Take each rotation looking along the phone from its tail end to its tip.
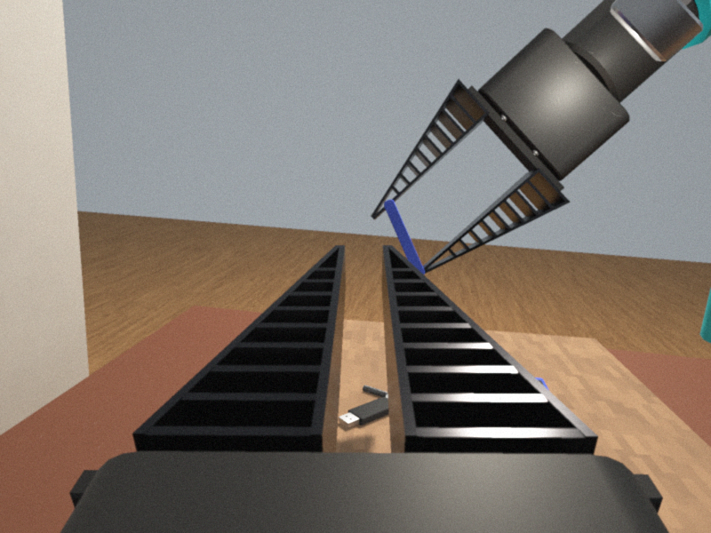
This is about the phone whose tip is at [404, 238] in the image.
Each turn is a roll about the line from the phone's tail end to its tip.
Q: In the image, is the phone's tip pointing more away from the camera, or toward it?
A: toward

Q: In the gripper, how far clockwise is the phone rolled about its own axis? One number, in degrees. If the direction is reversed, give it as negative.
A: -18
